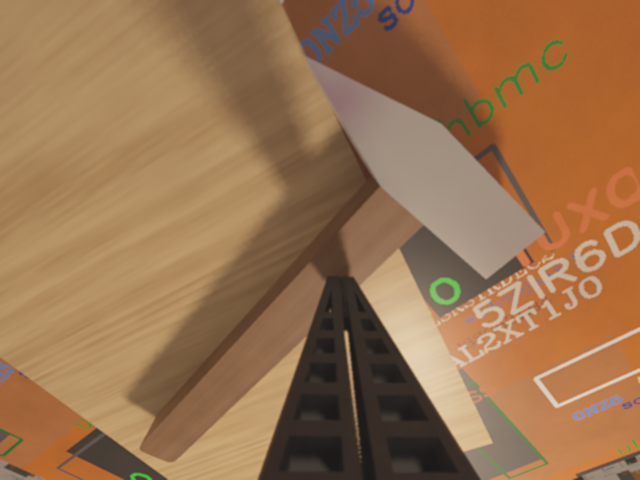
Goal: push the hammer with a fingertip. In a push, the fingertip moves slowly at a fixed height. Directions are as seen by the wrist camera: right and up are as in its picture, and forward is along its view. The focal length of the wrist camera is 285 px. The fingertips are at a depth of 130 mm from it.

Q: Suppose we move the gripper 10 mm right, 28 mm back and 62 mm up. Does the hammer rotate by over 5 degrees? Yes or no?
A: Yes
